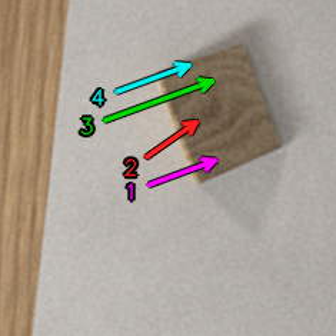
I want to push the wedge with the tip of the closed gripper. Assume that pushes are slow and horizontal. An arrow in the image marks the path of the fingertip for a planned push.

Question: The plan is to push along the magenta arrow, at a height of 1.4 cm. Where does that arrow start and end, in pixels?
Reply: From (149, 184) to (215, 160)

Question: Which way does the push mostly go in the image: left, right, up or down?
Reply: right

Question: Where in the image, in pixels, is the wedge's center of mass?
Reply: (206, 115)

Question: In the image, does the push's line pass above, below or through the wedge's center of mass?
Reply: Below it

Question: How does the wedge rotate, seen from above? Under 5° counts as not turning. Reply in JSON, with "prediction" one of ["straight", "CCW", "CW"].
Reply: {"prediction": "CCW"}
